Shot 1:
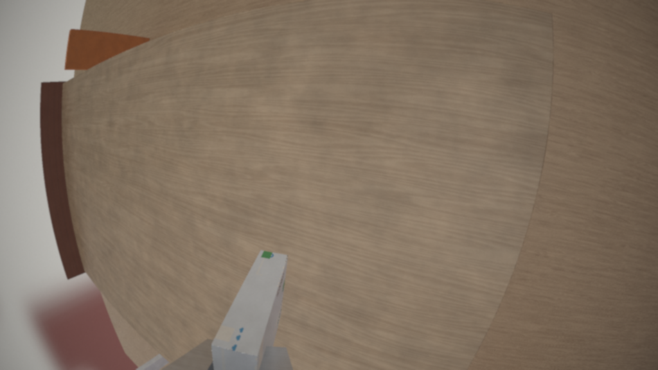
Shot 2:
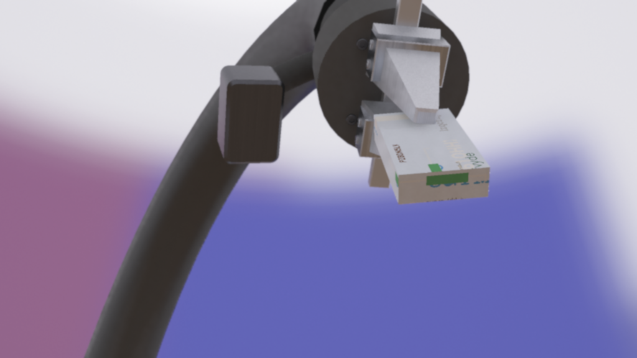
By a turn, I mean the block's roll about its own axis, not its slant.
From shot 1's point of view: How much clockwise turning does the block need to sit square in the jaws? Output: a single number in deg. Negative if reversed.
-10
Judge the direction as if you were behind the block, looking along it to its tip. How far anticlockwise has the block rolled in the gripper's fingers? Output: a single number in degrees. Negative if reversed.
-10
